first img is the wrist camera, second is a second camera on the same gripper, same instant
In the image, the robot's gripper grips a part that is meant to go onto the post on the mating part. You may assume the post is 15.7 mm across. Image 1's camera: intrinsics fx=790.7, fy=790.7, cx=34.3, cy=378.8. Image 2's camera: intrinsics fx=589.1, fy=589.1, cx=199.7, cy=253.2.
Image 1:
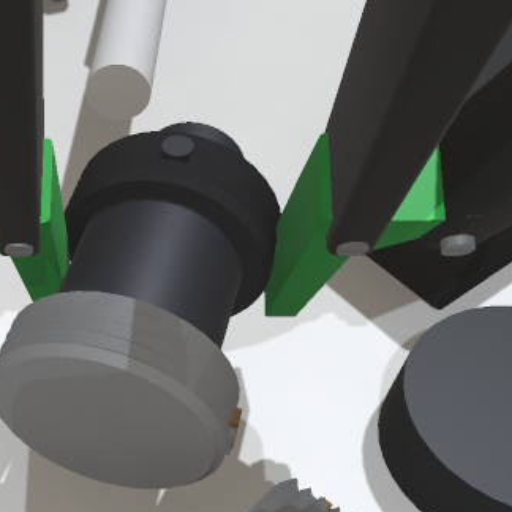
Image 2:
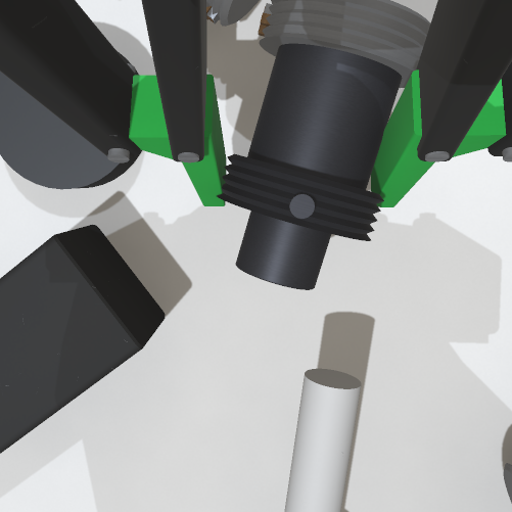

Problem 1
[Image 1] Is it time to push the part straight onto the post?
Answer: No. Tilt the part's tail end 9.0 degrees right, pivoting on its leading end. Shift the part 19.6 mm left and 4.8 mm to the far side. Then guide it straight on.
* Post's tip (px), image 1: (118, 93)
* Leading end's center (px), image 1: (194, 164)
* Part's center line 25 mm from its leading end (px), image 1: (165, 245)
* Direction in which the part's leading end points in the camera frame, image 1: [0.34, -0.79, 0.52]
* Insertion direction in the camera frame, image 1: [0.18, -0.83, 0.53]
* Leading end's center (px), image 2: (274, 276)
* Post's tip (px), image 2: (332, 378)
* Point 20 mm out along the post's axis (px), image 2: (343, 309)
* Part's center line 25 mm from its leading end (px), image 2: (301, 186)
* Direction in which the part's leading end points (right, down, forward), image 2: [-0.26, 0.95, 0.17]
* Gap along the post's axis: 27.2 mm
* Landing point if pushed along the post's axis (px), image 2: (261, 371)
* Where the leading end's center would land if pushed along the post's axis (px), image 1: (203, 85)
